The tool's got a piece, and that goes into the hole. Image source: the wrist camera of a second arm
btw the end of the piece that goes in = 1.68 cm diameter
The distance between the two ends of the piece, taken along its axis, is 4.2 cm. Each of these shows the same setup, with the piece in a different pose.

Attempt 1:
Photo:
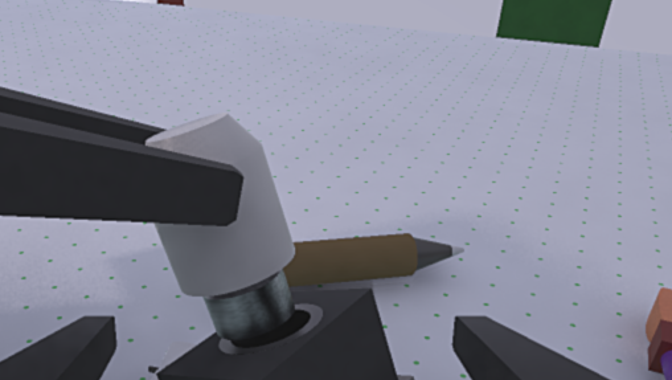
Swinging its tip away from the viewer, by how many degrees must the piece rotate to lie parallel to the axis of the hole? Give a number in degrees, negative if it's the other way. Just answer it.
-5

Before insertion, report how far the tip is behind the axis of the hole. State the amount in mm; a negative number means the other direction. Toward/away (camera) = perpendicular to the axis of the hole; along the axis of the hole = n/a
-1.0
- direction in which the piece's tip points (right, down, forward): [0.30, 0.87, 0.39]
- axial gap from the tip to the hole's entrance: 1.0 mm

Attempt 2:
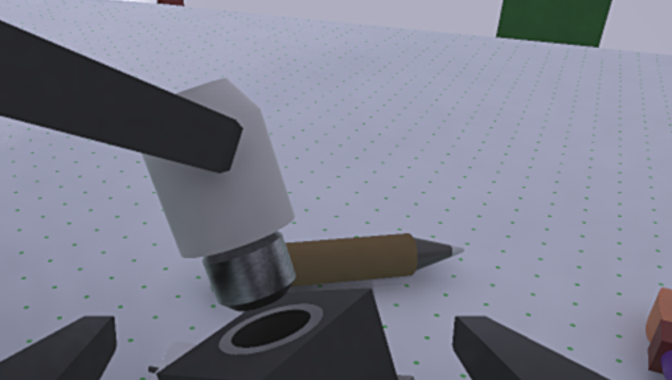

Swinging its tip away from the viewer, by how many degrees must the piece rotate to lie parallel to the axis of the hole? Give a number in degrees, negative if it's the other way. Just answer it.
1

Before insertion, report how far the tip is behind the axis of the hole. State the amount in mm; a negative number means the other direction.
0.1
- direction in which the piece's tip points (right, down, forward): [0.31, 0.90, 0.30]
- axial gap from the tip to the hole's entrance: 6.7 mm

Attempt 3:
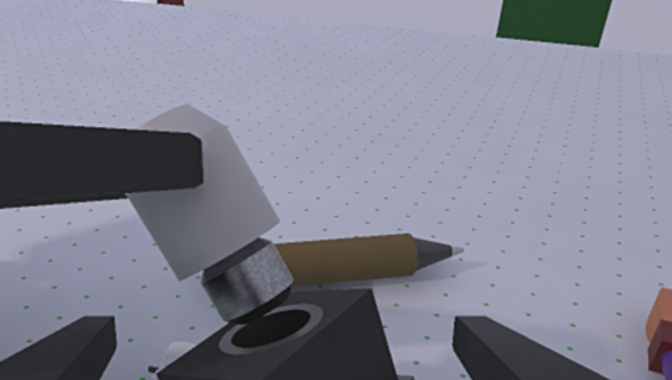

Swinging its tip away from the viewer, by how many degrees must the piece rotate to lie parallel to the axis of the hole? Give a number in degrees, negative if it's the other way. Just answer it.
9

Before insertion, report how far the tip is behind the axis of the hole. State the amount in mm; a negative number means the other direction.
0.0
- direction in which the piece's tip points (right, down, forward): [0.50, 0.85, 0.17]
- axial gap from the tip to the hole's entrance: 4.2 mm

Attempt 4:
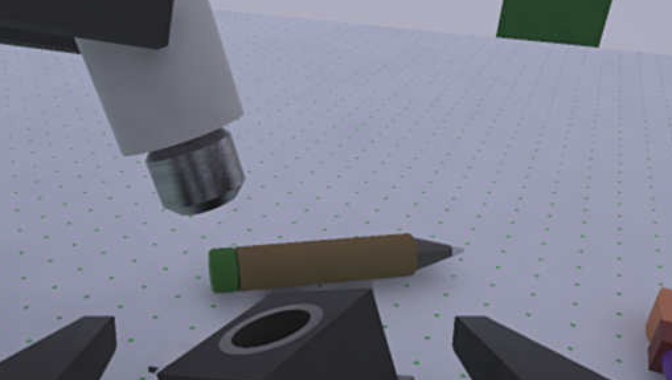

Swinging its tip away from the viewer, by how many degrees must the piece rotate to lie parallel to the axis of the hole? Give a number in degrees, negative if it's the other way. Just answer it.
-6
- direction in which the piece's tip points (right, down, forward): [0.29, 0.87, 0.41]
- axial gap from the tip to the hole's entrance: 28.3 mm

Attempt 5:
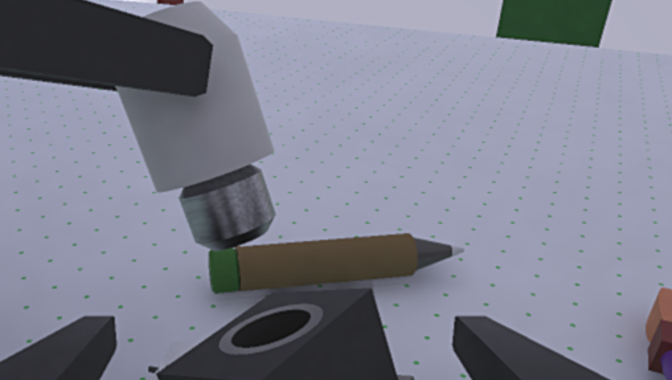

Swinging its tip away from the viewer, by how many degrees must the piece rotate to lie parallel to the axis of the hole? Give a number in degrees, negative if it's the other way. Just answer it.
0

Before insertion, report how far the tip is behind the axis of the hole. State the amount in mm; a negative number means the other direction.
0.0
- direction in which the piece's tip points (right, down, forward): [0.31, 0.90, 0.31]
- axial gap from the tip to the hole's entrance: 19.7 mm

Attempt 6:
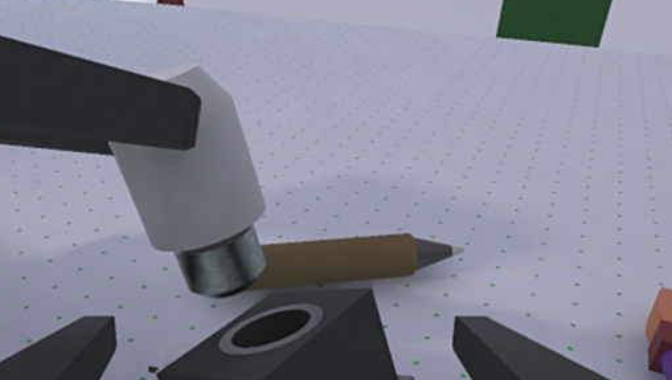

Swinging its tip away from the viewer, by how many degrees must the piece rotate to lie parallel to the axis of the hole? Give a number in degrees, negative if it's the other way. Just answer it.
-10

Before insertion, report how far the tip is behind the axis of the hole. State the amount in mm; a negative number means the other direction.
3.3
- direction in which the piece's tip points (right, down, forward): [0.28, 0.84, 0.47]
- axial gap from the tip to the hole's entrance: 11.0 mm

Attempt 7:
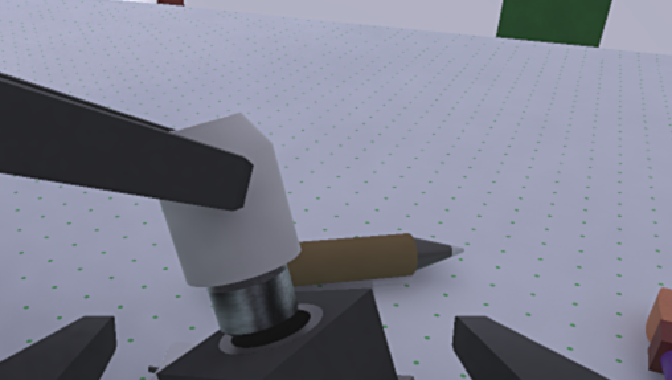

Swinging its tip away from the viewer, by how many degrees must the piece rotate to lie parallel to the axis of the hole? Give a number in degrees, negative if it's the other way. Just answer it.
0

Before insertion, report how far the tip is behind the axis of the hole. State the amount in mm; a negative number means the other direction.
0.0
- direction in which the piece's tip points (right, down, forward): [0.26, 0.91, 0.31]
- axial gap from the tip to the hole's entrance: 0.7 mm

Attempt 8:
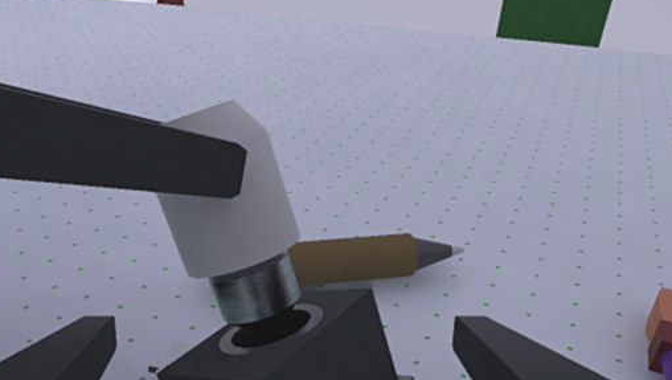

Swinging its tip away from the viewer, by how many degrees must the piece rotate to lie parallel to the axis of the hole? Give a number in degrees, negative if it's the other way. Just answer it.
0

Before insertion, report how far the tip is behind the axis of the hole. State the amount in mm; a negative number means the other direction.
0.0
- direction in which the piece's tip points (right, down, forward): [0.31, 0.90, 0.32]
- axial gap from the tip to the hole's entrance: 2.8 mm
